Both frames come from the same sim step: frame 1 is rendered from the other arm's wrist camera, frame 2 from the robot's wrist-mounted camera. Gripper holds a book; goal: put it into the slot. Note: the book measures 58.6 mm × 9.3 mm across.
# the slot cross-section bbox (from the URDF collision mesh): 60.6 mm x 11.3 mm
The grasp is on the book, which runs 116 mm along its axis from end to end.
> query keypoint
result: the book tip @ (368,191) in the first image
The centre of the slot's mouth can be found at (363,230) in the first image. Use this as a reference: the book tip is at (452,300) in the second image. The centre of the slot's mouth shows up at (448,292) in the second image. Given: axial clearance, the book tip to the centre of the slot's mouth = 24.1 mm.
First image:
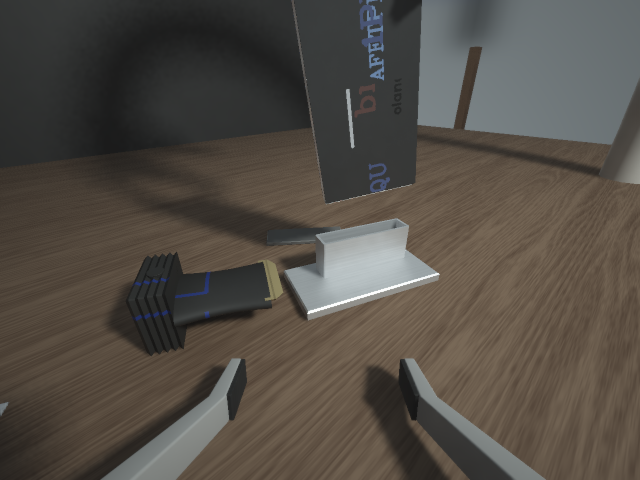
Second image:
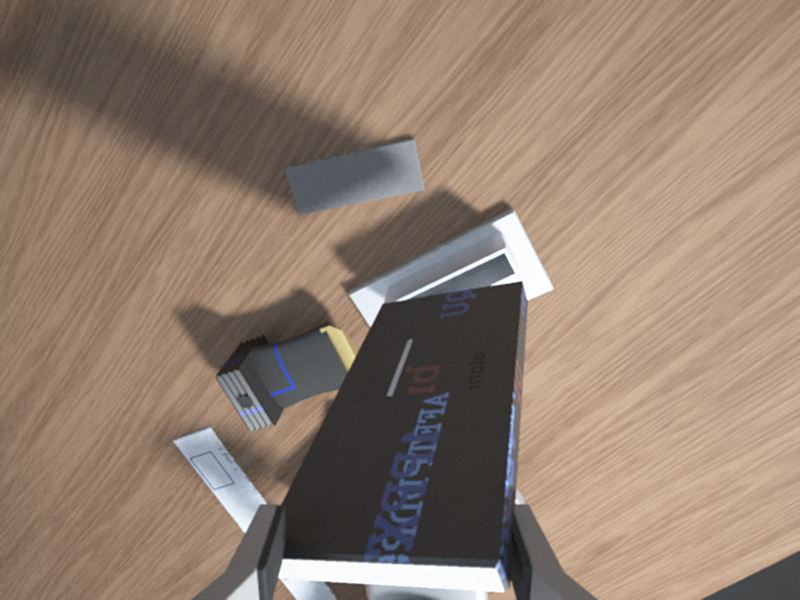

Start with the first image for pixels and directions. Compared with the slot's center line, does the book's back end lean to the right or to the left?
left
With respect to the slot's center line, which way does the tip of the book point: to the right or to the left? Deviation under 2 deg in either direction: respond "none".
right
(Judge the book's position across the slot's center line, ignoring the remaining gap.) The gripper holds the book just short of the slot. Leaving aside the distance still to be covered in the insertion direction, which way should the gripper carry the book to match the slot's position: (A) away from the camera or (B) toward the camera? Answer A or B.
B
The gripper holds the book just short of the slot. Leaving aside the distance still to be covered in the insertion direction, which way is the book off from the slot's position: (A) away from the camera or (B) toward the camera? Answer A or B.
A
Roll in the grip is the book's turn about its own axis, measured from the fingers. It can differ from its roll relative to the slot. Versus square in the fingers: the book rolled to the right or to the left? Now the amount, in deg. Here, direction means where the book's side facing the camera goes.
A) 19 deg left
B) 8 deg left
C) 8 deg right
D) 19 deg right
D
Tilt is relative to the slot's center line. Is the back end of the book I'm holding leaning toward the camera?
Yes.
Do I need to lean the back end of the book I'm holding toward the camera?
No.
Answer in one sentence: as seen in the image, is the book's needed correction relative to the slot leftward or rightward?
Its needed correction is leftward.
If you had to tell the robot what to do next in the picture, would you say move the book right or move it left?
I'd say move it left.
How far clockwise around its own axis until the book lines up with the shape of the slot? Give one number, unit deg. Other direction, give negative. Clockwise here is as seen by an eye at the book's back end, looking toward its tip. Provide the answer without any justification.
-12
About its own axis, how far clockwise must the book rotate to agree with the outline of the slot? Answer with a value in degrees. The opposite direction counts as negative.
-12
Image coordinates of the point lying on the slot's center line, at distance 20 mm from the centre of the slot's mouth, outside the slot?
(365,201)
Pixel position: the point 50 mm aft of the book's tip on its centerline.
(363,108)
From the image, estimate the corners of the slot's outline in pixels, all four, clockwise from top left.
(318,235), (396,219), (406,225), (325,243)
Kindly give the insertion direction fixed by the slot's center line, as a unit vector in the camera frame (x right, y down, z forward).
[0.00, 0.88, 0.48]
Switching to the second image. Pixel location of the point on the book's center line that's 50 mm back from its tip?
(429,380)
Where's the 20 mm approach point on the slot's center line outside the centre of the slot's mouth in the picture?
(447,311)
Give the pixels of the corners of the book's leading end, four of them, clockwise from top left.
(384,303), (522,281), (526,297), (390,318)
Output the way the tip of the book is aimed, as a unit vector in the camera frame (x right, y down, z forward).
[0.25, -0.51, 0.82]
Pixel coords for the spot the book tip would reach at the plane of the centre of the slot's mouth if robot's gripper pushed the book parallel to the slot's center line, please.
(453,277)
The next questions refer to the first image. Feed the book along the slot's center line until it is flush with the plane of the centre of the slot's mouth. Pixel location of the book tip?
(366,225)
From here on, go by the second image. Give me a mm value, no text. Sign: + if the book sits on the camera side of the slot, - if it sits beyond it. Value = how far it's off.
7.3
